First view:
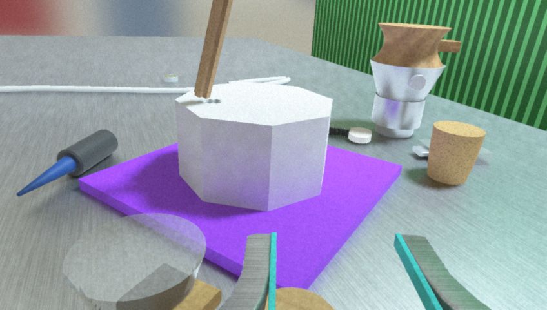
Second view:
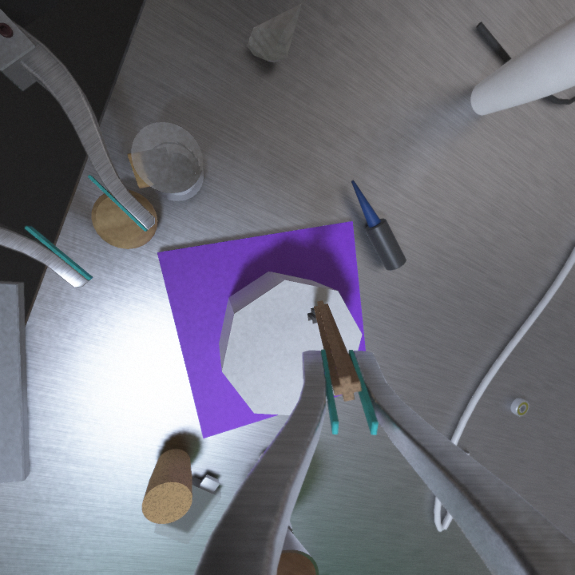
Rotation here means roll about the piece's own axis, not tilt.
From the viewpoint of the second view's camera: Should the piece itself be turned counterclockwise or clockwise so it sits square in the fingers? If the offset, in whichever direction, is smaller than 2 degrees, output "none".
Clockwise
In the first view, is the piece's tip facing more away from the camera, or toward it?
Away
